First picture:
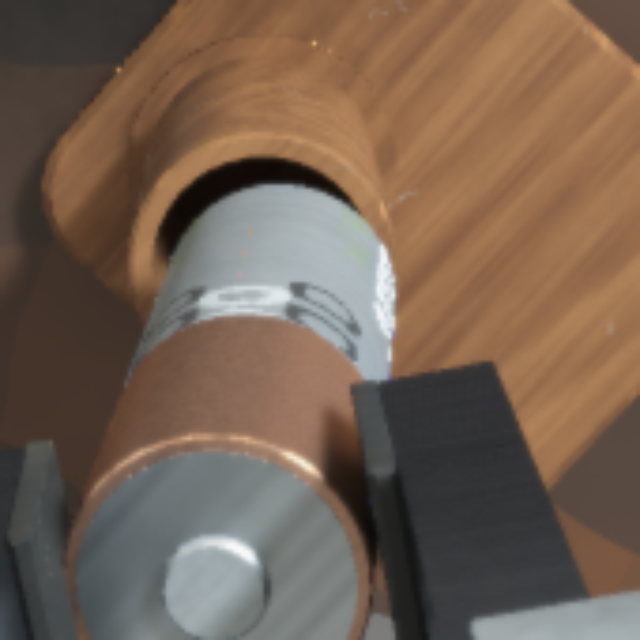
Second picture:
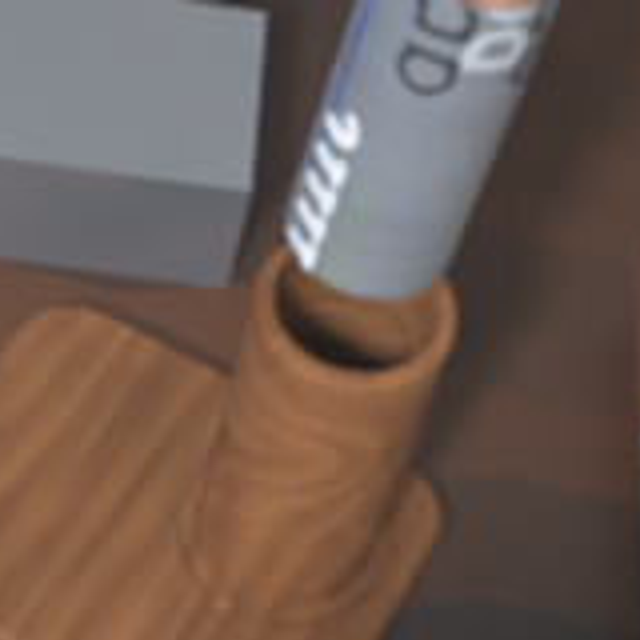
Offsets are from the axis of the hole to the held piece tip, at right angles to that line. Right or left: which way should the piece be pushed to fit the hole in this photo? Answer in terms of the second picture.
It should be pushed to the right.
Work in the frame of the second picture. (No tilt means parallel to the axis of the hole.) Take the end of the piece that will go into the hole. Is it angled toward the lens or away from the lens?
Toward the lens
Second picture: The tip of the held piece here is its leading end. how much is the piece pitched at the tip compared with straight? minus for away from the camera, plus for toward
+3°
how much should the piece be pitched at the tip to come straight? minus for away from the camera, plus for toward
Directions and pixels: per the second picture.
-3°
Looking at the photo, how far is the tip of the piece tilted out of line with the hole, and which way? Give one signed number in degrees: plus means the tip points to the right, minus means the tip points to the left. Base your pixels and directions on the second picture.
-2°
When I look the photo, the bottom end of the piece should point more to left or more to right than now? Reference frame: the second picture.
right
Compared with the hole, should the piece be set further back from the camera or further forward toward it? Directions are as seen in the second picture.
Further back
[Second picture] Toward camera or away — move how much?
1.0 mm away from the camera.
